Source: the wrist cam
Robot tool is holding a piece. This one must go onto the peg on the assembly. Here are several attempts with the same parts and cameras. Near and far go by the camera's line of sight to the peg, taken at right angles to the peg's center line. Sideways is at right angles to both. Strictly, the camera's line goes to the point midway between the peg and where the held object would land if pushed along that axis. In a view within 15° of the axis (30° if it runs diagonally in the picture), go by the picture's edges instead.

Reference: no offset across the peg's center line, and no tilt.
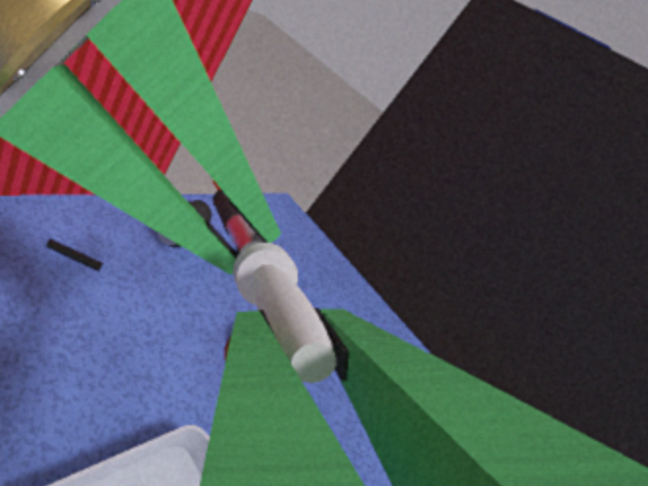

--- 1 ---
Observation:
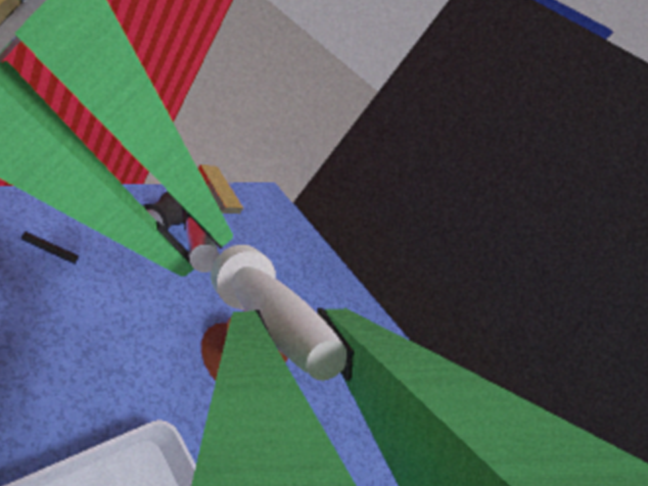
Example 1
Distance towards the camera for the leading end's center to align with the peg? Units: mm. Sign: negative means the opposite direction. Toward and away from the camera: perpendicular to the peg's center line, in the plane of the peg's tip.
3.7
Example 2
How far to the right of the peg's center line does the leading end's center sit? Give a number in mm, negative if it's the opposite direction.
10.6
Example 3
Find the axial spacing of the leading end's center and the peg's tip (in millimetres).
13.0 mm

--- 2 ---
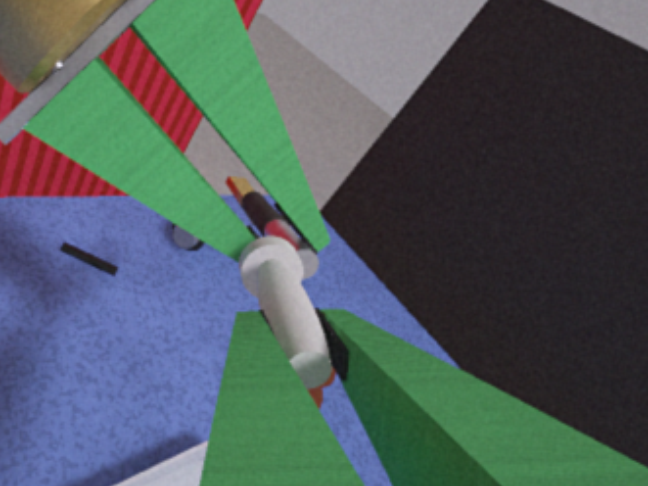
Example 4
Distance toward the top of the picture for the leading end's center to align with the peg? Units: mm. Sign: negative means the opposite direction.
-1.3
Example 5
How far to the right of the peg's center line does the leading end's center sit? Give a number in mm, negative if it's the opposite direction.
-13.3
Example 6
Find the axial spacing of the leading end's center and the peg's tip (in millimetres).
2.1 mm

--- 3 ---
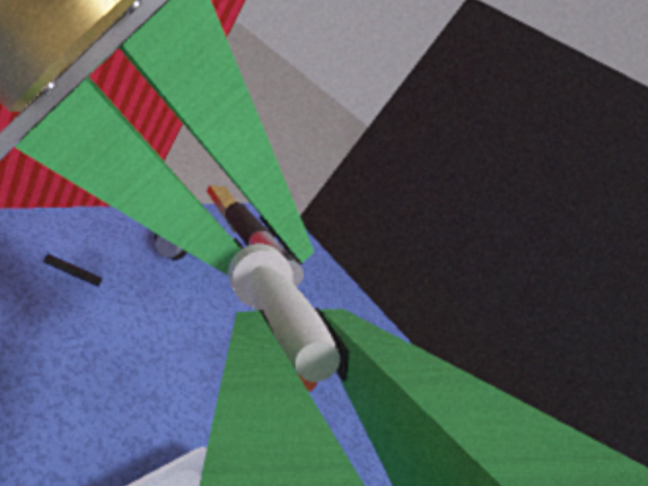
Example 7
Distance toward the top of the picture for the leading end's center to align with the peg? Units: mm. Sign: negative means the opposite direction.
-3.8
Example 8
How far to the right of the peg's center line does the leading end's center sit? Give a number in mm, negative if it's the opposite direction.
-13.4
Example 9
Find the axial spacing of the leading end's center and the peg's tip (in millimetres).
5.4 mm

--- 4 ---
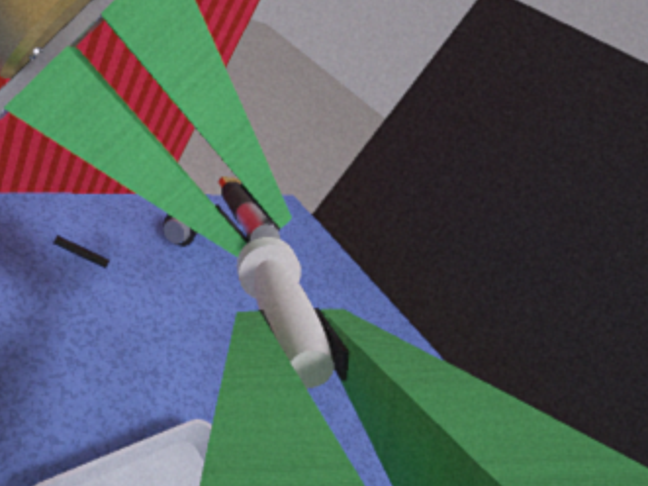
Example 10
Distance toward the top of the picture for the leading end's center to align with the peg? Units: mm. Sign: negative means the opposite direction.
4.3
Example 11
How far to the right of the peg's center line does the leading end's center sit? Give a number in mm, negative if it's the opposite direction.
-3.3
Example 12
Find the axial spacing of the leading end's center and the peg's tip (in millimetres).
18.3 mm

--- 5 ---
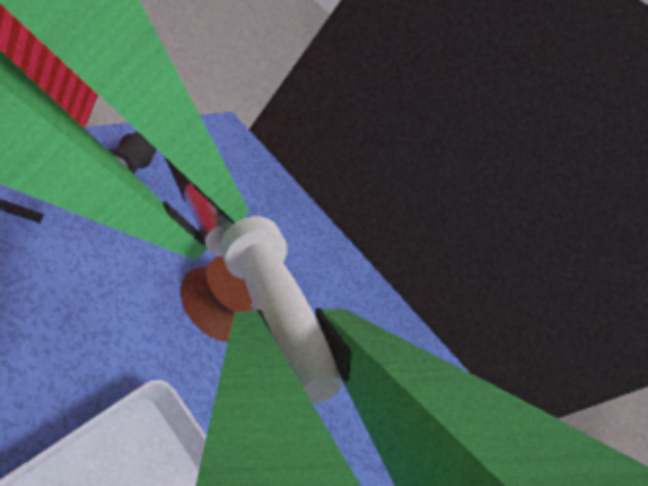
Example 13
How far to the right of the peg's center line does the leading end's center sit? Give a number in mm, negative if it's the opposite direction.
8.4
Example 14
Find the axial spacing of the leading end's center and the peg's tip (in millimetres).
2.2 mm

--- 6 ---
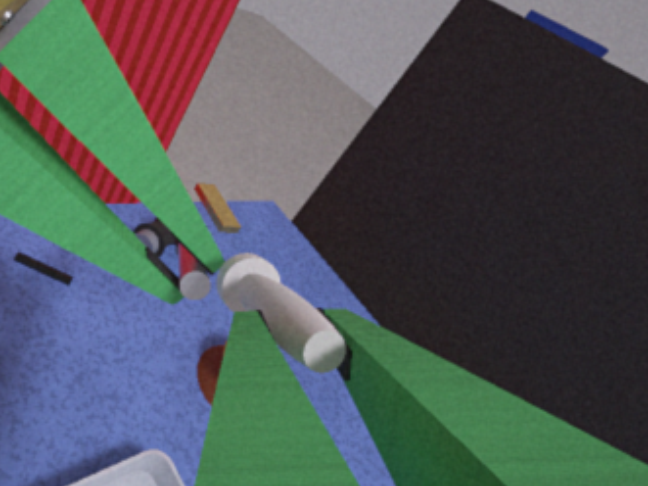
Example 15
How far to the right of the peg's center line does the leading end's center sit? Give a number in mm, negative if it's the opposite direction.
17.9
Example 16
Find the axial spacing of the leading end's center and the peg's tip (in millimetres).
3.9 mm

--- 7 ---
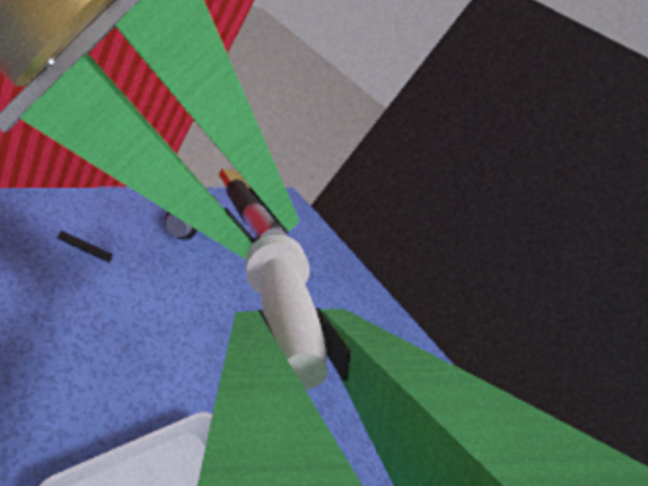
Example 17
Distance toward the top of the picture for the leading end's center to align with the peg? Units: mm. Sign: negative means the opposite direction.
0.1
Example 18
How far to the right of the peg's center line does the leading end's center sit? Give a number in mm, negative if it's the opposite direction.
-4.5
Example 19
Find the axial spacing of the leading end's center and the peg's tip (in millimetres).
22.0 mm
